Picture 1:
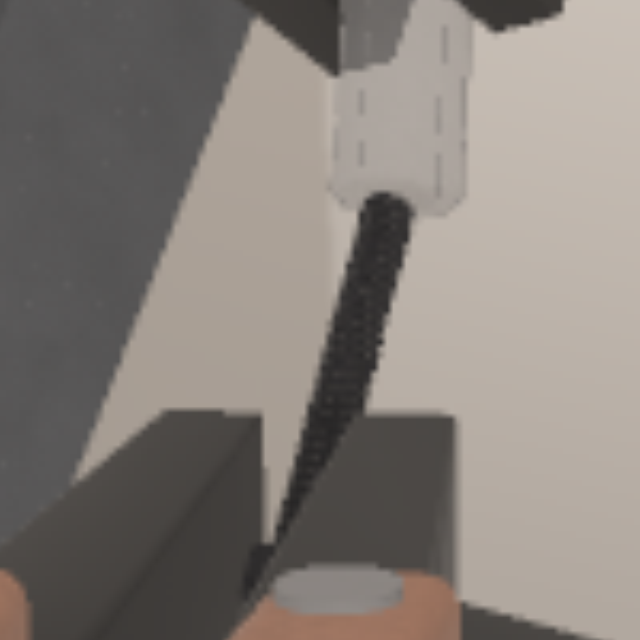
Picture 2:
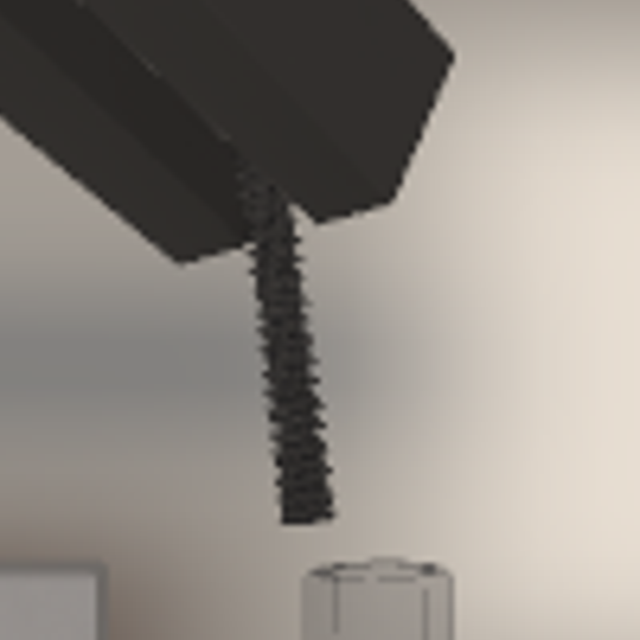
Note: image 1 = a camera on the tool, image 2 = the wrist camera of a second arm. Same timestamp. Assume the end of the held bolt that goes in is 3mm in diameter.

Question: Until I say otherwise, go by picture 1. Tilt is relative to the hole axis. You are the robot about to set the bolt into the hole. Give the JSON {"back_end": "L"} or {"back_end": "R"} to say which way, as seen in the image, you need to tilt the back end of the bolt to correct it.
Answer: {"back_end": "R"}
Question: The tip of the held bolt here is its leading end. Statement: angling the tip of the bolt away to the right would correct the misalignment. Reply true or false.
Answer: false
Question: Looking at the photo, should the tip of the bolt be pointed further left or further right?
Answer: It should be pointed further left.
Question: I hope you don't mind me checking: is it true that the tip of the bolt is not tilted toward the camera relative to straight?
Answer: Yes
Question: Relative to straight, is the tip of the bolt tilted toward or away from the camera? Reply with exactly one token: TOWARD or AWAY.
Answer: AWAY
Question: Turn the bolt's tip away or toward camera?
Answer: toward
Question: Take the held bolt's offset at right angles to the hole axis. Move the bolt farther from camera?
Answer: Yes
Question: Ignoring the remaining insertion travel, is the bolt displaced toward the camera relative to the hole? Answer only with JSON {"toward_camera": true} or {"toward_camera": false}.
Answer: {"toward_camera": true}
